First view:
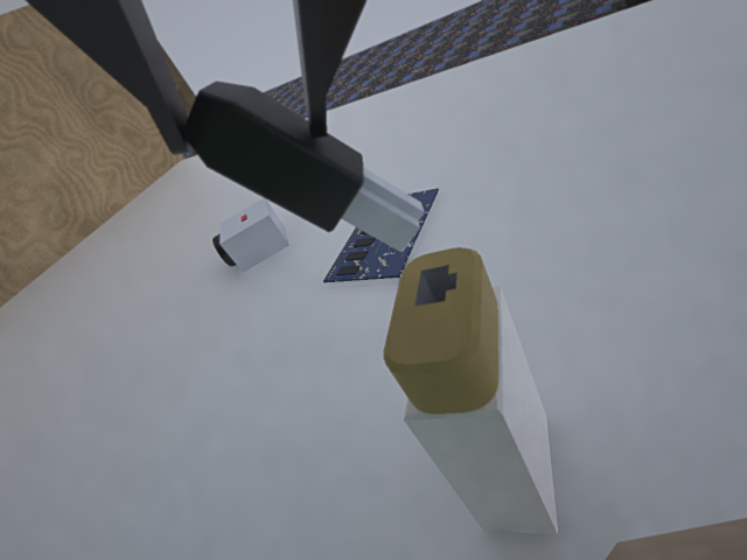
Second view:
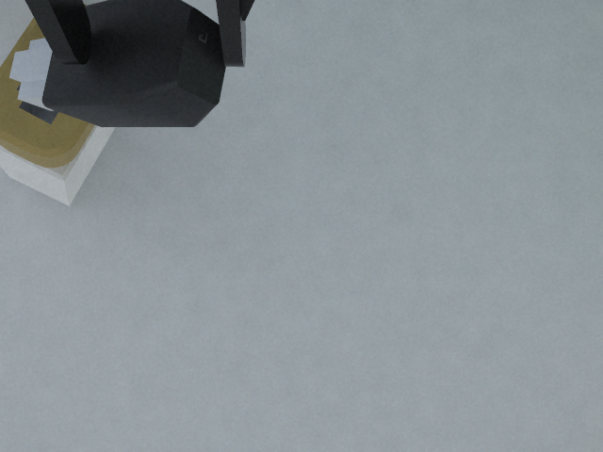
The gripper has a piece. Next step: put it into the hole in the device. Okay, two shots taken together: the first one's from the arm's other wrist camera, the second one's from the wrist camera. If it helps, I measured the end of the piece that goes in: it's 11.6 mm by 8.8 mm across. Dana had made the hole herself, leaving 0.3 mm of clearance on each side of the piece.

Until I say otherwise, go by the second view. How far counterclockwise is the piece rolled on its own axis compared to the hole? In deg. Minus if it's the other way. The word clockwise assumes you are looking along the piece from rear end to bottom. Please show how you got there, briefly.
Across its bottom, its midline runs from (33, 105) to (46, 48)
Matched to the hole, that would run from (25, 100) to (54, 53)
So it's rolled about 18° counterclockwise
Answer: 18
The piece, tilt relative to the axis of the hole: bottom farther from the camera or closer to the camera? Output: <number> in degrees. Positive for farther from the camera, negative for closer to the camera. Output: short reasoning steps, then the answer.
Bottom at (40, 76)
30 mm back along its center line: (136, 65)
If it were straight, that would be at (24, 6)
The difference has a component of 50.0 px closer to the camera
At about 6.61 px/mm, that's 50.0 / 6.61 = 7.6 mm
Its rear end leans asin(7.6 / 30) = 15° that way, so its bottom points farther from the camera
Answer: 15
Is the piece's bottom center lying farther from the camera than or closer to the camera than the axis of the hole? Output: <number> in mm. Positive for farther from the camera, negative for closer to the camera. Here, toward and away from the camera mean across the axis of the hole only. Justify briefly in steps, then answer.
The second view: bottom at (40, 76), hole at (49, 93)
The first view: bottom at (408, 228), hole at (432, 284)
Let g be the gap along the axis, d the offset away from the second view's camera, and s the offset to the right in the second view
s ≈ -1.0 mm
In the second view it looks 3.3 mm out along the axis: 0.29 g + 0.96 d + 0.01 s = 3.3
In the first view it looks 13.2 mm out along the axis: 0.78 g - 0.6 d - 0.17 s = 13.2
Solving: g = 15.7 mm, d = -1.3 mm
Answer: -1.3
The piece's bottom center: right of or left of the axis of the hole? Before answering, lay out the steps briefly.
Bottom at (40, 76), hole at (49, 93)
Gap along the axis ≈ 15.7 mm
Pushed straight in, it lands at (45, 99)
Its miss has a component of 5.1 px left
Scale that way ≈ 4.9 px/mm
Offset = 5.1 / 4.9 = 1.0 mm
Answer: left
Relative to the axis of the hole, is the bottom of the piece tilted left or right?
left
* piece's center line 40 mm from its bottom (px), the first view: (231, 125)
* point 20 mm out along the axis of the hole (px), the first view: (399, 216)
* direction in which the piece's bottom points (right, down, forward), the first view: [0.84, 0.43, 0.32]
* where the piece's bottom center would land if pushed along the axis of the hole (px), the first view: (433, 279)
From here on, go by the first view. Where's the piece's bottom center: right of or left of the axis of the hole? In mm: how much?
right, 0.6 mm
